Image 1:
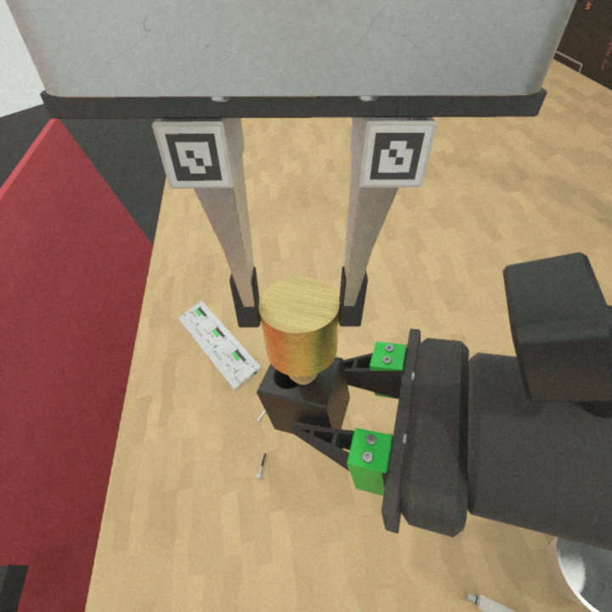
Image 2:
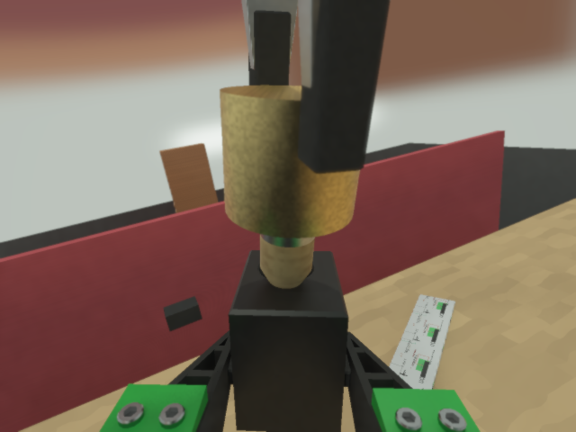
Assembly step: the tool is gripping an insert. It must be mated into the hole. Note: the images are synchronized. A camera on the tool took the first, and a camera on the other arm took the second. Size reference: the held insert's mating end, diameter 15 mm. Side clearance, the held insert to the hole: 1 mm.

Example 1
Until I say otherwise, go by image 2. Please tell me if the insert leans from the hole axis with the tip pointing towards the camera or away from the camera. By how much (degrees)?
Away, 8 degrees
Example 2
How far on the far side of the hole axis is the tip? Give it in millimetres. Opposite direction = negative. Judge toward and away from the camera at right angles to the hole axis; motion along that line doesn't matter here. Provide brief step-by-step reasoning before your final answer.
Image 2: tip at (285, 276), hole at (285, 267)
Image 1: tip at (303, 375), hole at (289, 374)
Let g be the gap along the axis, d the offset away from image 2's camera, and s the offset to the right in image 2
s ≈ -0.2 mm
In image 2 it looks -2.8 mm out along the axis: 0.89 g + 0.46 d = -2.8
In image 1 it looks 6.2 mm across the axis (right is positive): -0.81 d + 0.58 s = 6.2
Solving: g = 0.9 mm, d = -7.8 mm
Answer: -7.8
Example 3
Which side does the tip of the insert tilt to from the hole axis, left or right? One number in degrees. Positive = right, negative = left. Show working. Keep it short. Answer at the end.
Tip at (285, 276)
50 mm back along its center line: (294, 96)
If it were straight, that would be at (284, 95)
The difference has a component of 9.6 px right
At about 4.27 px/mm, that's 9.6 / 4.27 = 2.2 mm
Its rear end leans asin(2.2 / 50) = 3° that way, so its tip points left
Answer: -3
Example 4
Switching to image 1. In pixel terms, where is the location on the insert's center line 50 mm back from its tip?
(299, 304)
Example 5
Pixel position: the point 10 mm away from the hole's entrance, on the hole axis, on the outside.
(285, 362)
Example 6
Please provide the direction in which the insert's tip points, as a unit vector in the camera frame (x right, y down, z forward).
[0.03, 0.73, 0.68]
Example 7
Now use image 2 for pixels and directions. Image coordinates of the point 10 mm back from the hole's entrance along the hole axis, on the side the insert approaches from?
(285, 238)
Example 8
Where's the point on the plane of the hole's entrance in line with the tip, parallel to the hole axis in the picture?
(285, 279)
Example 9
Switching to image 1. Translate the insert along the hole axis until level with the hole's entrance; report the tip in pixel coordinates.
(303, 376)
